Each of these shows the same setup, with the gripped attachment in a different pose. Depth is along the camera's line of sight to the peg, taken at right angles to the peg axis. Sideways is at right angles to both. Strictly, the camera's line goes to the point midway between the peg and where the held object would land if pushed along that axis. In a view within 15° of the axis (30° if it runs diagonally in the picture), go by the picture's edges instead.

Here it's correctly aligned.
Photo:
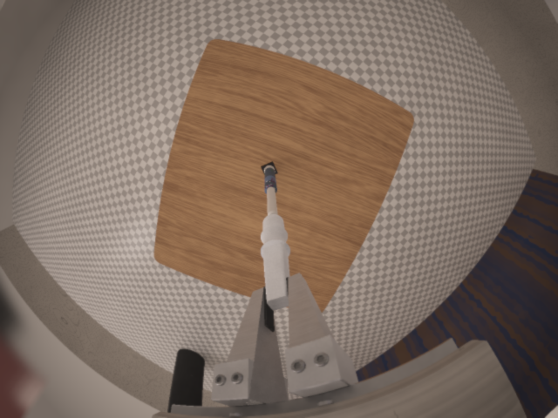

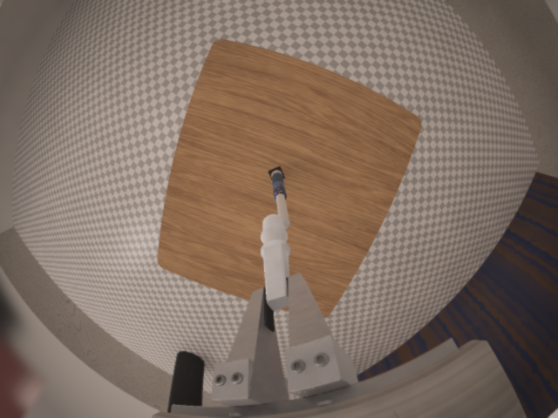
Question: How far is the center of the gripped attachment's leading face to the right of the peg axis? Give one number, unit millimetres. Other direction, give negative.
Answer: -9.0
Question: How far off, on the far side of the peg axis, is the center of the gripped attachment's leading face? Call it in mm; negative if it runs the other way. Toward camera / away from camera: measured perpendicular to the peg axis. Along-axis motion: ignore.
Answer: -5.1
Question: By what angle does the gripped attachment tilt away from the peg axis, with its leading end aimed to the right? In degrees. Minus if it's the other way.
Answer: 0

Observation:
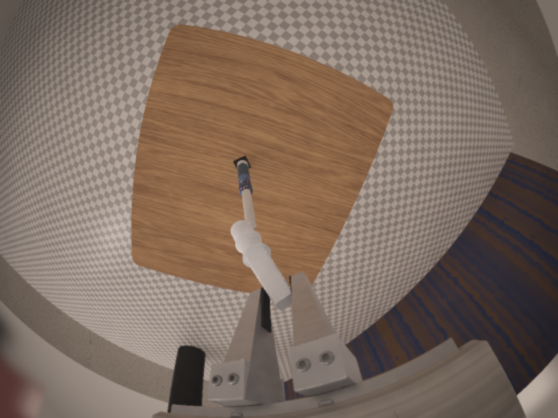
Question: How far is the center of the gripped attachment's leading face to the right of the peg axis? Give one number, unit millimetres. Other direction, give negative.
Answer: -8.5
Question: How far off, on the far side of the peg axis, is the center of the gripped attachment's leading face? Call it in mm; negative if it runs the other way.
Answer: -2.2
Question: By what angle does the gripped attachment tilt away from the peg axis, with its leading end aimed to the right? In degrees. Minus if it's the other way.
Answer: -14

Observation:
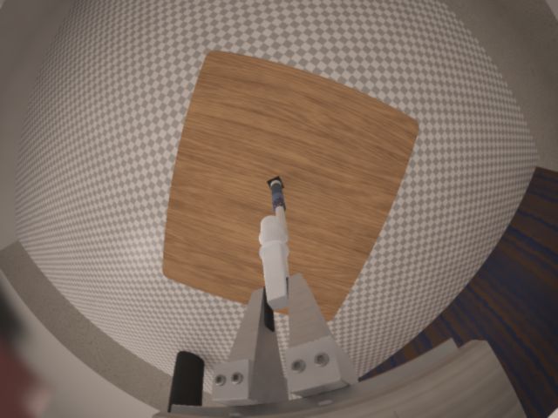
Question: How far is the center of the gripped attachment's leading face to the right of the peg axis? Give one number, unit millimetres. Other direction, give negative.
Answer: -9.3
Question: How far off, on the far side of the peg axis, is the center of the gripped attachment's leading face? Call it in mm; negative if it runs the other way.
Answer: -16.9
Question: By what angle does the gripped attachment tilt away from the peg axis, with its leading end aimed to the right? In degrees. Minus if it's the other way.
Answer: -1

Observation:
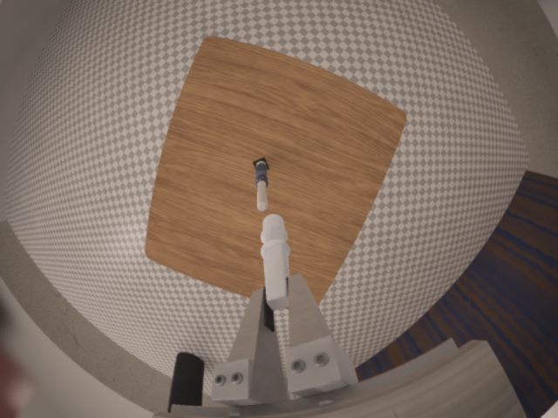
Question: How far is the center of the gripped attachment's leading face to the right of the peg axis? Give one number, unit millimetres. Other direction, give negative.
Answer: 7.8
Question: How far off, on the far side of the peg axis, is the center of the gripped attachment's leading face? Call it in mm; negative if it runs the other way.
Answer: 7.6
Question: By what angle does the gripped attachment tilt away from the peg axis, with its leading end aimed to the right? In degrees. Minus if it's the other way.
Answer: 1

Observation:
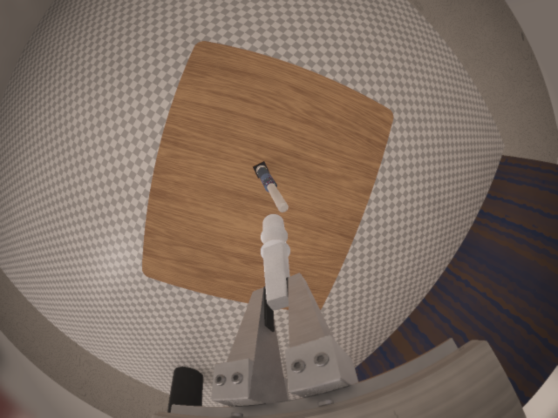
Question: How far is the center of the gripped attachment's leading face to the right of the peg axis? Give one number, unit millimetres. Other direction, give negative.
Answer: -12.9
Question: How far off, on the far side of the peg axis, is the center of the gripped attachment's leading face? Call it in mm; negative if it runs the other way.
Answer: 1.6
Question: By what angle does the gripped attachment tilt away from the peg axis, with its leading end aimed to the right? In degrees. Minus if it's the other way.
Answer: 10
